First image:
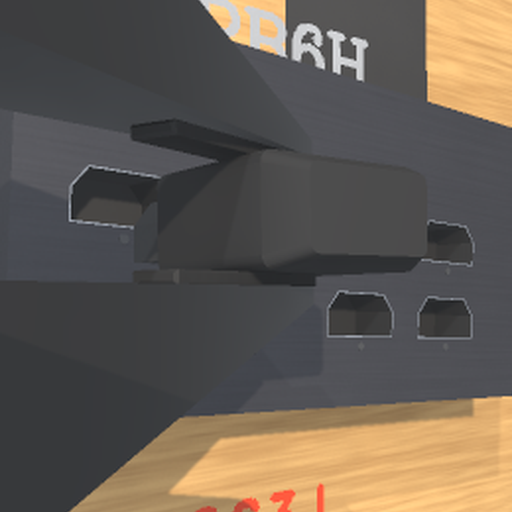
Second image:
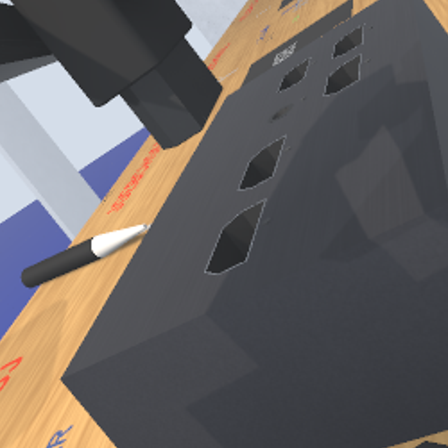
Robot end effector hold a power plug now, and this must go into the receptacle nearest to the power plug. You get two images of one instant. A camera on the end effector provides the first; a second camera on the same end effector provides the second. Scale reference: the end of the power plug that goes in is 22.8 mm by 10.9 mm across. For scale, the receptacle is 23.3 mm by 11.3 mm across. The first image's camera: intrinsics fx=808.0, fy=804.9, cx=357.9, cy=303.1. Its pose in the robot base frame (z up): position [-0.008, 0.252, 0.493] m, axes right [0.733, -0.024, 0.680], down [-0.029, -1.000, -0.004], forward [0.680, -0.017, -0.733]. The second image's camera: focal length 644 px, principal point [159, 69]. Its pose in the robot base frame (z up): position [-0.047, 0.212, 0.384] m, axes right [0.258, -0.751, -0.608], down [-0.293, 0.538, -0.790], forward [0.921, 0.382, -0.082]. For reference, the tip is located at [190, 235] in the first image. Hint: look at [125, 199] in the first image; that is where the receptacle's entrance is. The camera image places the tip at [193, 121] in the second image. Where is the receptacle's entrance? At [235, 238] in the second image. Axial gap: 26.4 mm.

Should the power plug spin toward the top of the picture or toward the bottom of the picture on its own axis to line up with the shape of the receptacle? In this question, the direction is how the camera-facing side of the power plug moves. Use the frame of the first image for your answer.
up
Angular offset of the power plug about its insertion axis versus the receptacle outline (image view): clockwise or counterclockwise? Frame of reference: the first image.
counterclockwise
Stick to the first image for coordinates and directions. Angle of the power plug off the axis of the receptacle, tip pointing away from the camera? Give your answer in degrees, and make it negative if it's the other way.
1
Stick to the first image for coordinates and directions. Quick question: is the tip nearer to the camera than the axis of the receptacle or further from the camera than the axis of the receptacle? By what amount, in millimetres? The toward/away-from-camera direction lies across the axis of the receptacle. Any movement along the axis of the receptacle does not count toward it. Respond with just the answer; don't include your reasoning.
nearer, 2.4 mm
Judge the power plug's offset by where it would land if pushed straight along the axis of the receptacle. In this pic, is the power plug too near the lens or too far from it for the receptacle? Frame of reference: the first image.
Too near
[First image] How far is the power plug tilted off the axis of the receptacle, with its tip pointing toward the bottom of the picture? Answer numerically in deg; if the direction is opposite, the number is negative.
0
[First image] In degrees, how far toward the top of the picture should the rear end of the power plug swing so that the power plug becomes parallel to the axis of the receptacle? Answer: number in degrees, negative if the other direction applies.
0
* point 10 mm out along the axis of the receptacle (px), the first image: [148, 194]
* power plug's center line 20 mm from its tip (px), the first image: [251, 227]
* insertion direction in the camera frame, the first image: [-0.68, 0.00, 0.73]
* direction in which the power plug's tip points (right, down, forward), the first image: [-0.67, 0.00, 0.74]
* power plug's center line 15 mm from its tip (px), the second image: [148, 63]
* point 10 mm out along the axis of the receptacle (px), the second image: [206, 202]
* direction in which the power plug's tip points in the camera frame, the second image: [0.61, 0.79, 0.09]
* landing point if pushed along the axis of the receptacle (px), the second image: [270, 220]
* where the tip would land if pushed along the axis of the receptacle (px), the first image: [123, 243]
